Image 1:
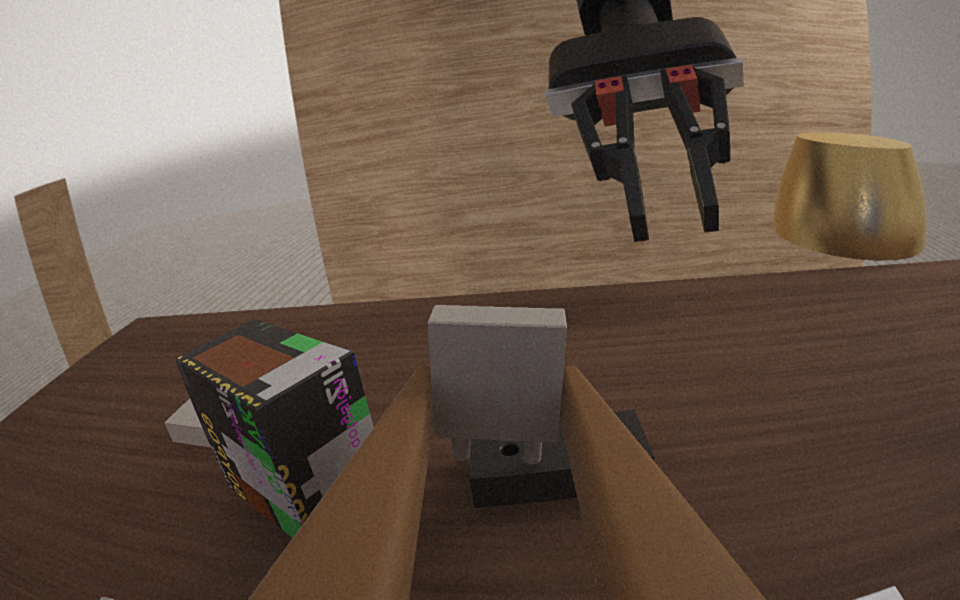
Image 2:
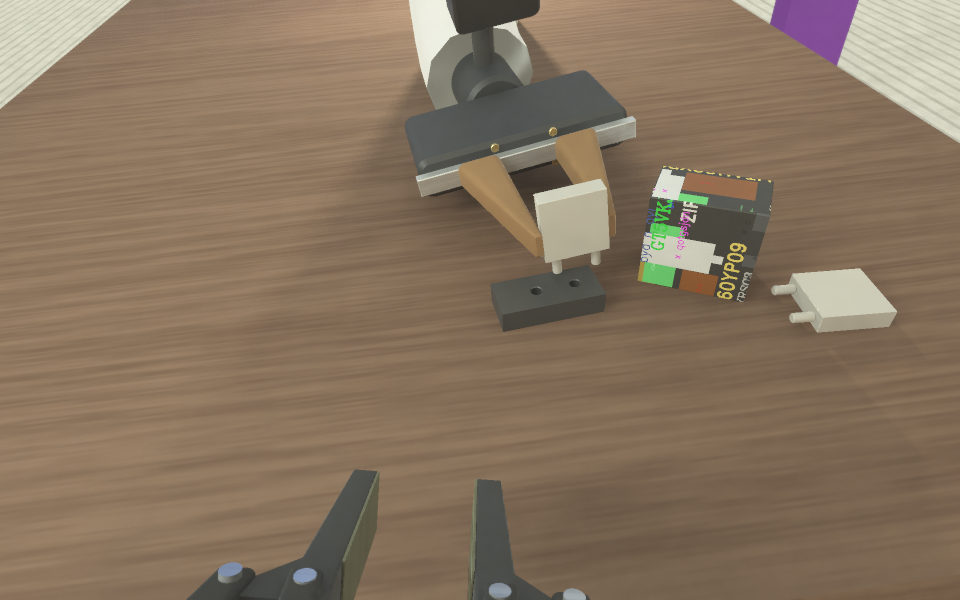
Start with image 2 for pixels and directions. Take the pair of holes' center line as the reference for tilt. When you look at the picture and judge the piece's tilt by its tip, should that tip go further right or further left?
The tip should go further left.

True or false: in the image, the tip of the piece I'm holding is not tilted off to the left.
True

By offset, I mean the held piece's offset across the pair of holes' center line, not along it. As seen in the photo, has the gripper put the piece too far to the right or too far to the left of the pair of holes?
It has put it too far to the right.

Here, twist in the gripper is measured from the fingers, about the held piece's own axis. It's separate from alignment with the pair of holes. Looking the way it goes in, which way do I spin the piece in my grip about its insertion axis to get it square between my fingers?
Counterclockwise

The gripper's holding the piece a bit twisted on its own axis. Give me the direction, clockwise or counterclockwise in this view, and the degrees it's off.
Clockwise, 5°

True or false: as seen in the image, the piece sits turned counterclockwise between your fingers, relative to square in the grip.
False

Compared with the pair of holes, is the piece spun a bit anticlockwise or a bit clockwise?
clockwise

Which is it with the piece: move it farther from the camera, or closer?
Move it closer to the camera, 11.8 mm.
